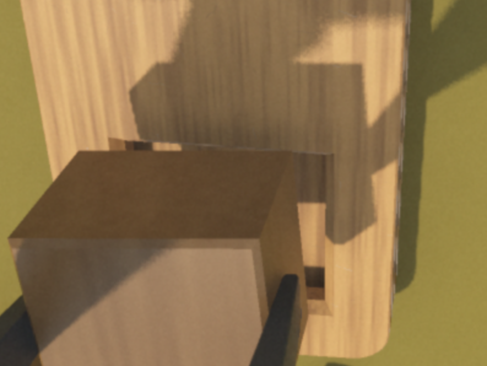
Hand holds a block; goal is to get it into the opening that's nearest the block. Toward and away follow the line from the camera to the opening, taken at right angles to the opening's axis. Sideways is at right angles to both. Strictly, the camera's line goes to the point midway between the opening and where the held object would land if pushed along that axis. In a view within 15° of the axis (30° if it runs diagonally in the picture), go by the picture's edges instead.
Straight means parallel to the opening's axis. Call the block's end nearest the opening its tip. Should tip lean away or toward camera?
toward
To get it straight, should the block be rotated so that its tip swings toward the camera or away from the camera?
Toward the camera
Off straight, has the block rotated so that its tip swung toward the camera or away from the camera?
Away from the camera
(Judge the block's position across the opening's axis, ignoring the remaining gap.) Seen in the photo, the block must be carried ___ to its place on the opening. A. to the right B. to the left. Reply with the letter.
A
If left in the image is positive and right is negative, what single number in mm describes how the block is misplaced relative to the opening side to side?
+4.3 mm
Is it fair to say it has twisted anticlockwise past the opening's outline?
Yes
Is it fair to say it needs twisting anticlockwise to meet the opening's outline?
No
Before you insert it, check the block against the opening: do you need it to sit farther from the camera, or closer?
Farther
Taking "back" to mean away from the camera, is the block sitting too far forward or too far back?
too far forward
